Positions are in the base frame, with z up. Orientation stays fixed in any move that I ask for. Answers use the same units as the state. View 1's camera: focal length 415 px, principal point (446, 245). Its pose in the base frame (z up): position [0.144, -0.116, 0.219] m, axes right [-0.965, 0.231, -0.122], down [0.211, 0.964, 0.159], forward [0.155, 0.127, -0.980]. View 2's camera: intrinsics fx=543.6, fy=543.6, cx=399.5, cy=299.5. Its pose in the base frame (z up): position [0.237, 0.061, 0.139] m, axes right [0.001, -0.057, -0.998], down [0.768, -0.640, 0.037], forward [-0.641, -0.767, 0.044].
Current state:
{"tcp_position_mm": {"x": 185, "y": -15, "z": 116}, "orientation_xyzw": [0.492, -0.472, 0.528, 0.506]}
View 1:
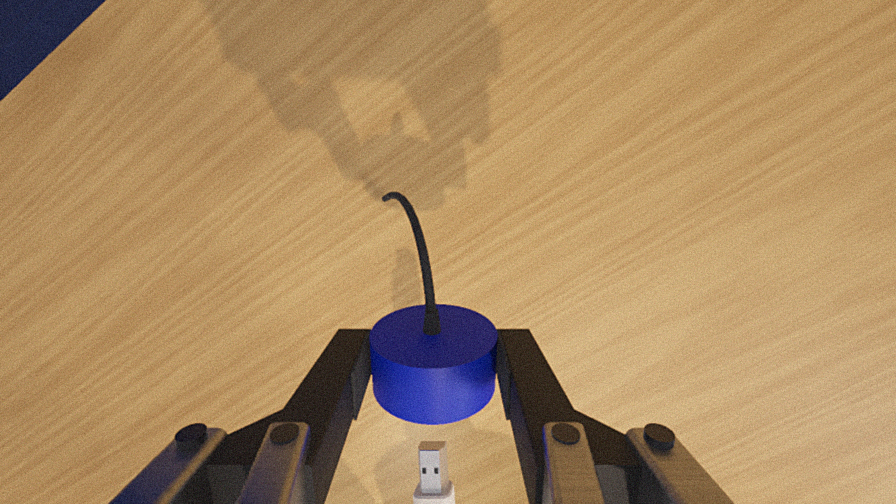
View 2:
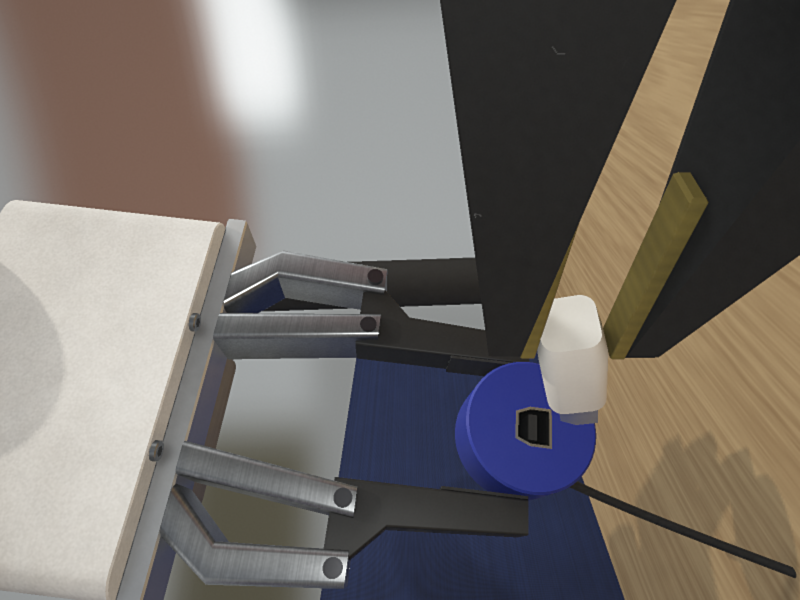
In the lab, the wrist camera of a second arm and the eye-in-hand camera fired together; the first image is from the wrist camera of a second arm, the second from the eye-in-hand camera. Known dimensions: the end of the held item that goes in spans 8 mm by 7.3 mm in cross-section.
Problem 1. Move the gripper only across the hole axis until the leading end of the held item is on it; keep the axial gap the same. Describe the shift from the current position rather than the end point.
{"x": -1, "y": 0, "z": 2}
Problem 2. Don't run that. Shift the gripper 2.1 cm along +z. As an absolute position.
{"x": 185, "y": -15, "z": 137}
